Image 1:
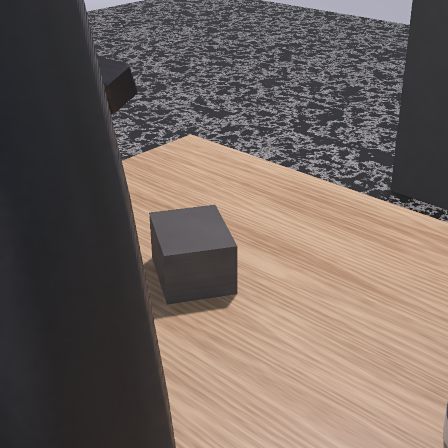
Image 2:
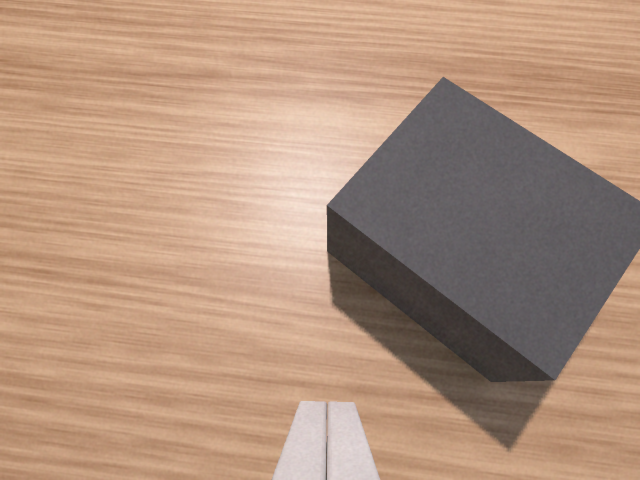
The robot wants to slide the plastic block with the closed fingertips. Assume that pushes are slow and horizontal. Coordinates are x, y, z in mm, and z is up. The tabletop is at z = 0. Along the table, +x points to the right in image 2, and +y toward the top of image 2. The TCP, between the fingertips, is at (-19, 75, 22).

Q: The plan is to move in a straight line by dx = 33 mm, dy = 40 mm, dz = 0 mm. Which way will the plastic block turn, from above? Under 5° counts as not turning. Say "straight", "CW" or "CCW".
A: straight

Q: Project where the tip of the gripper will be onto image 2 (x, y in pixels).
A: (436, 272)

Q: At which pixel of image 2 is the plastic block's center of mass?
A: (468, 235)

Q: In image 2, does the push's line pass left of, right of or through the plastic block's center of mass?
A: Through it
